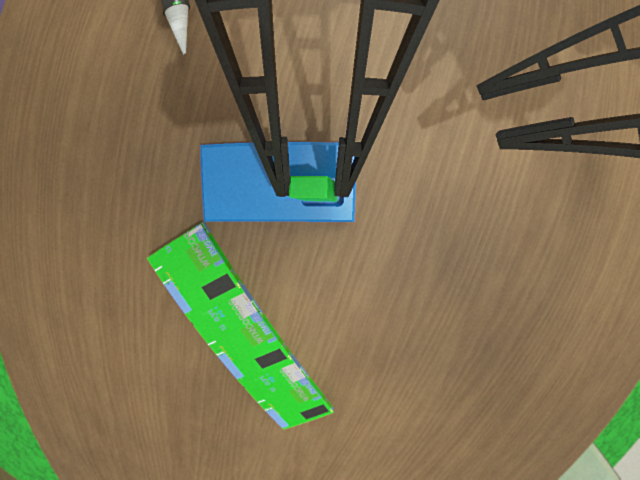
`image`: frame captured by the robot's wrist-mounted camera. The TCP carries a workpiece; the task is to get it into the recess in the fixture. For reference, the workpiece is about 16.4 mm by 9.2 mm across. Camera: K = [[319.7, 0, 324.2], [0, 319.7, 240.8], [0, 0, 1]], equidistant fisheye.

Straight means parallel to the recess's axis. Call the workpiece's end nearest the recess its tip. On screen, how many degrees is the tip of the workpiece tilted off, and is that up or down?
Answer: 13.8°, down
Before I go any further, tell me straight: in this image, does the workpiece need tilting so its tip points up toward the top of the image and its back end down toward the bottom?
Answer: Yes
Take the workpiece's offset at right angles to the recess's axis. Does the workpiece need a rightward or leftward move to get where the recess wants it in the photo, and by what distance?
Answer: Rightward, 1.0 mm
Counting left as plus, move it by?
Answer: -1.0 mm
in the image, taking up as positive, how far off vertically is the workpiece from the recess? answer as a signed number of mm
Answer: +1.4 mm
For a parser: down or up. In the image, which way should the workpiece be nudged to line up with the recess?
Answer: down
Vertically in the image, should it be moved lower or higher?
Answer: Lower
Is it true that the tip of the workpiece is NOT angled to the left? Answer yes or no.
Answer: yes
